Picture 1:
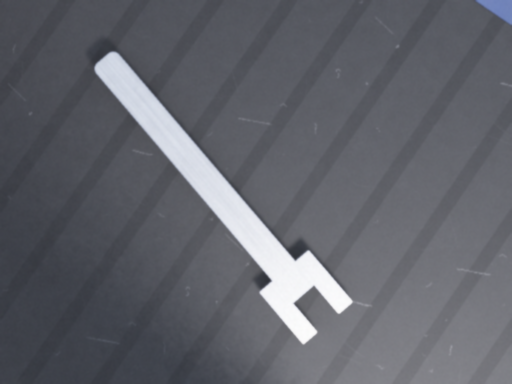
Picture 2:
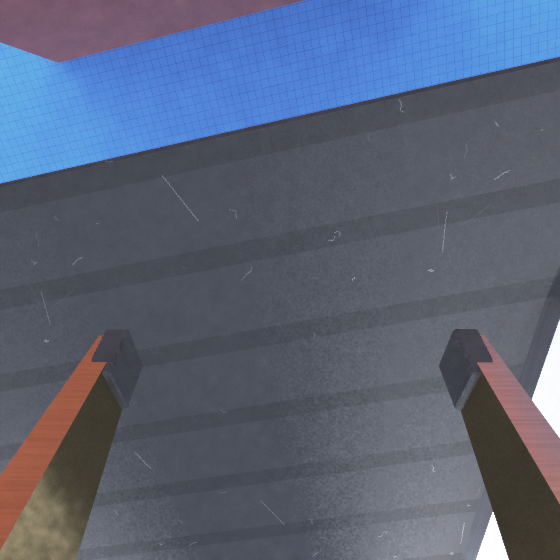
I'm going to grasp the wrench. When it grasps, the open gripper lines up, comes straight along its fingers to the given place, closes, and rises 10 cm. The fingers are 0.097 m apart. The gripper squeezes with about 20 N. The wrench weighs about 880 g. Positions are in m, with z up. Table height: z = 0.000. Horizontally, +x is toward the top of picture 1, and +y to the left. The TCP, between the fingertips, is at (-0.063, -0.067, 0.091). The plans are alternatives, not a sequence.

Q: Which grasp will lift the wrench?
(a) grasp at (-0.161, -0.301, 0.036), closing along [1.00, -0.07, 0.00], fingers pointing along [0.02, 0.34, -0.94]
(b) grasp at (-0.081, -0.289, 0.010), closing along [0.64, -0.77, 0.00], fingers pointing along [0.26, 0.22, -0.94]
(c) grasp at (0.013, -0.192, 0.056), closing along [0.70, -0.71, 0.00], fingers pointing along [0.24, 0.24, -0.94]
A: (b)
